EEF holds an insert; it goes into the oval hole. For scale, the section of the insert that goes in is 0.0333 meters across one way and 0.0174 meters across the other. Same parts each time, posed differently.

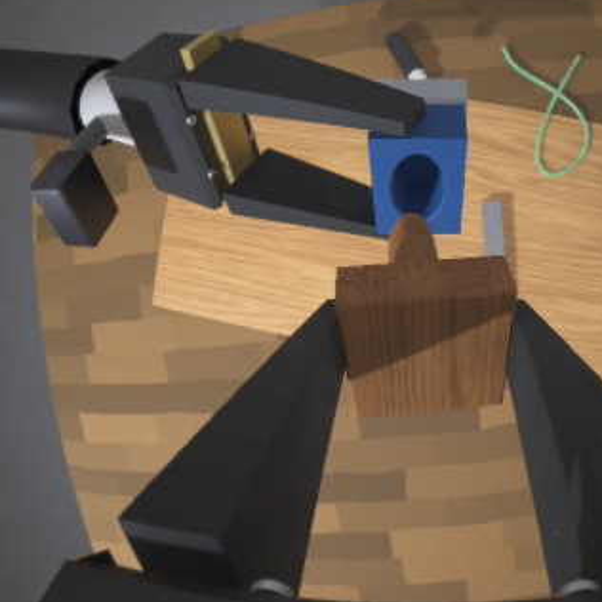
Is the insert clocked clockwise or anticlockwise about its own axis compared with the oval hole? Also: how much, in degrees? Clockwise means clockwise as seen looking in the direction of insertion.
0°
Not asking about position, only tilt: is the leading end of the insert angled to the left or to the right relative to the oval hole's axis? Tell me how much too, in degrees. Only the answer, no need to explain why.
Left, 6°
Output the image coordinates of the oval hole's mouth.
[418, 190]

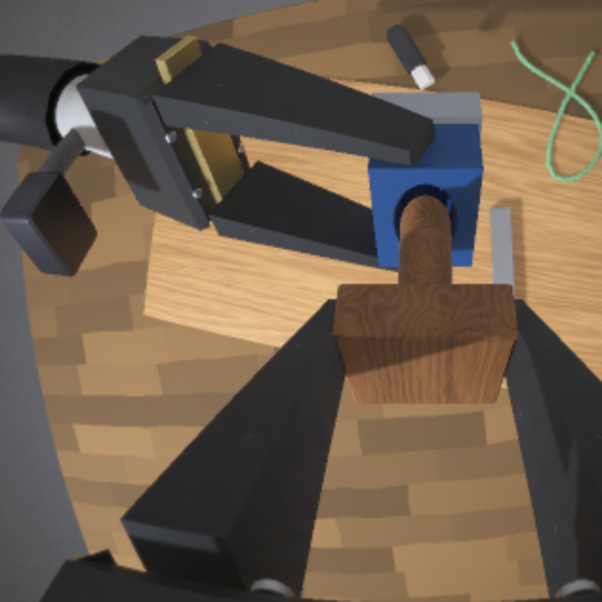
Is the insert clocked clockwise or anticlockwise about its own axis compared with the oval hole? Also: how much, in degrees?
0°
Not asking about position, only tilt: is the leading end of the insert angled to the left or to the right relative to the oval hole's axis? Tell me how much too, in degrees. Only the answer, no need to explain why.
0°
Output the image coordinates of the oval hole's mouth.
[425, 222]

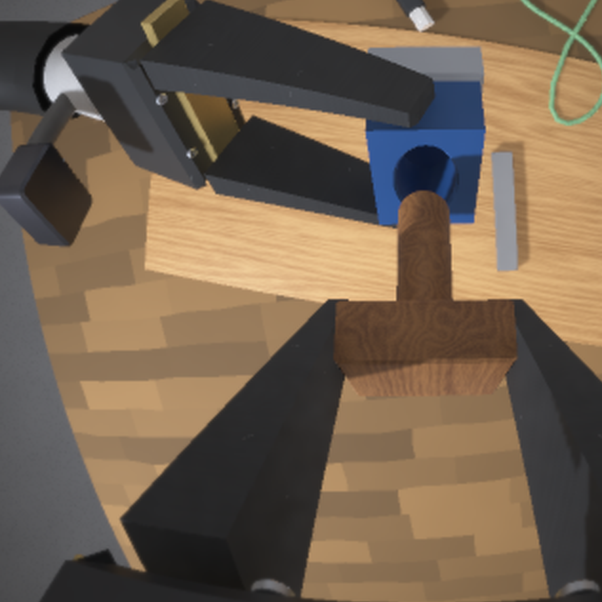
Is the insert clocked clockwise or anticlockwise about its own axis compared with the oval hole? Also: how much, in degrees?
Clockwise, 1°
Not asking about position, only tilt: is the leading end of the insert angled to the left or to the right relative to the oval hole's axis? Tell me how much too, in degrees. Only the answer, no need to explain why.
0°
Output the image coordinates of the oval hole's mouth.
[426, 182]
